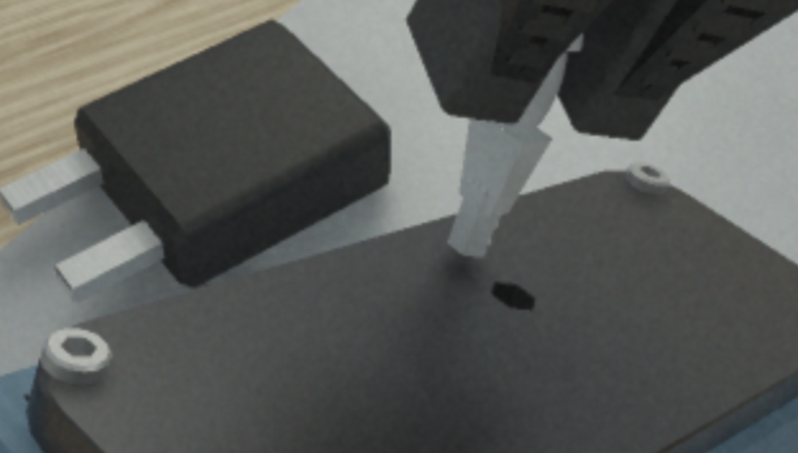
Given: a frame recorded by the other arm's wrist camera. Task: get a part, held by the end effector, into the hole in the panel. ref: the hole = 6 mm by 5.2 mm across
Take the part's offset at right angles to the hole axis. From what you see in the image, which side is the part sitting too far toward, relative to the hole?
The left
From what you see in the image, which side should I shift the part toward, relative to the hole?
The right
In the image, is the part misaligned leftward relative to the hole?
Yes
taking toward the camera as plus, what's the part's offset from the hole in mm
-4.4 mm
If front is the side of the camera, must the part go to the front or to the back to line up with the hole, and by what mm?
To the front, 4.4 mm.
